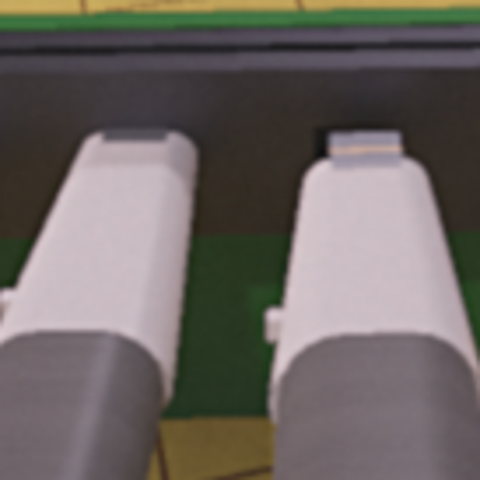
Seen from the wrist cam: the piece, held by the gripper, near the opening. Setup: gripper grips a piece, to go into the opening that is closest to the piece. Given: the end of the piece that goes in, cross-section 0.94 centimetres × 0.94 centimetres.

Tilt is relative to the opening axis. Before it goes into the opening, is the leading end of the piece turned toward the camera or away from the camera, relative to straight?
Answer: away
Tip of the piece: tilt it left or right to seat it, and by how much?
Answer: Right by 2.2°
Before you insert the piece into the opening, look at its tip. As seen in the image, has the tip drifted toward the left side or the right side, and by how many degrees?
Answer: The left side, 2.2 degrees
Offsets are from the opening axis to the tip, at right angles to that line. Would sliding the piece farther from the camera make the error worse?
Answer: No
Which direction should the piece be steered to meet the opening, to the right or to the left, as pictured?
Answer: It should be steered to the left.
